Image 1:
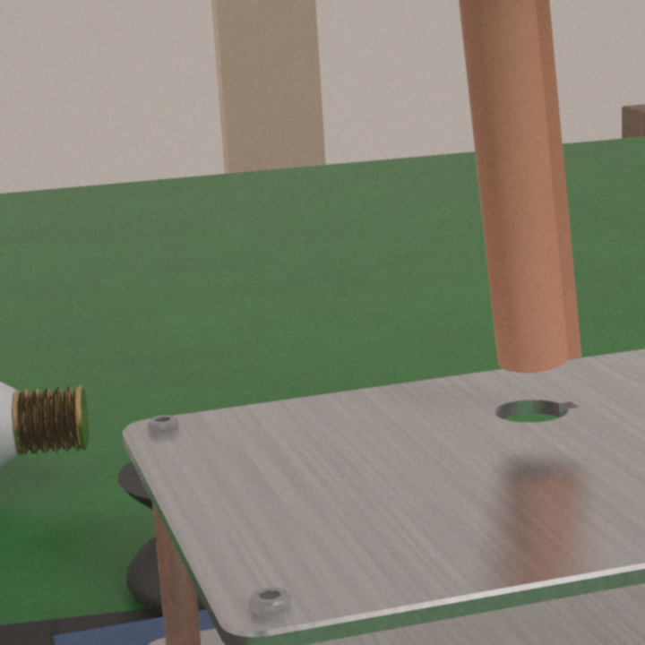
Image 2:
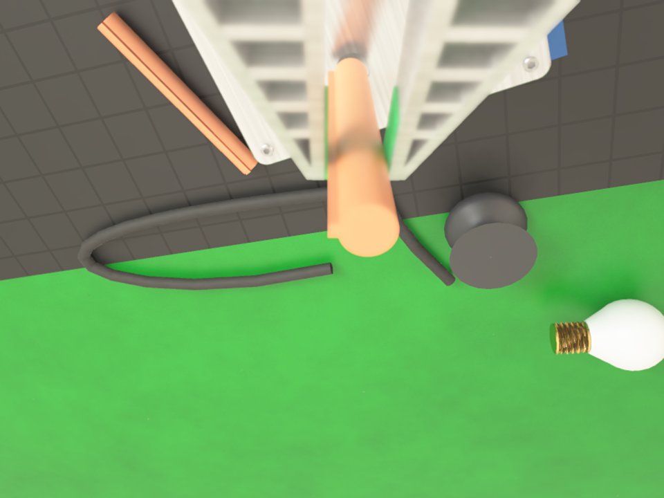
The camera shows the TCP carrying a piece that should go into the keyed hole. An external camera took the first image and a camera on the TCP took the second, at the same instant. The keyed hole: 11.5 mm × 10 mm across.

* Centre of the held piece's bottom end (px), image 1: [533, 359]
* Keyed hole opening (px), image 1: [531, 410]
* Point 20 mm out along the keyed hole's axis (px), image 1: [526, 267]
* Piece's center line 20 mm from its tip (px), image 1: [519, 216]
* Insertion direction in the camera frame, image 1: [0.06, 0.97, 0.25]
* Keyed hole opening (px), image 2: [353, 70]
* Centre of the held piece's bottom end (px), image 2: [350, 75]
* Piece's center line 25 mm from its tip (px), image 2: [353, 105]
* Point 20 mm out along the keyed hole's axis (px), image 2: [350, 98]
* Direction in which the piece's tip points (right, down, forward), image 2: [-0.01, -0.54, 0.84]
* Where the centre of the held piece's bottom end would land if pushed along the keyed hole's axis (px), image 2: [351, 65]
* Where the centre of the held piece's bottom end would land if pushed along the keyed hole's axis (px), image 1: [535, 414]
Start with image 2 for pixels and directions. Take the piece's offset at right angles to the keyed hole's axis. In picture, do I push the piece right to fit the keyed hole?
Yes
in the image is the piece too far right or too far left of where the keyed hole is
too far left
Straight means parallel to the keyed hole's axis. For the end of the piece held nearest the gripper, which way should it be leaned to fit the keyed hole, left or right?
left
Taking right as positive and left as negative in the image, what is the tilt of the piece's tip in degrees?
-4°
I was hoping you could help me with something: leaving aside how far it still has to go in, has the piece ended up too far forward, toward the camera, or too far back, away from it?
forward
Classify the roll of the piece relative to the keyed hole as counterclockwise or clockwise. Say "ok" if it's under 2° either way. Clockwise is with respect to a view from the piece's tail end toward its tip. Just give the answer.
Clockwise
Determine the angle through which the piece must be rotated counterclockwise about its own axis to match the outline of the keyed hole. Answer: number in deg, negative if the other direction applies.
+22
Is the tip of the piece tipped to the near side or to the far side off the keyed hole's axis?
Far side
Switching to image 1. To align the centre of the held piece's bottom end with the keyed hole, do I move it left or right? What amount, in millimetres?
1 mm left
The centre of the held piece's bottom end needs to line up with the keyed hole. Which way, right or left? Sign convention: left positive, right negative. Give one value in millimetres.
+1
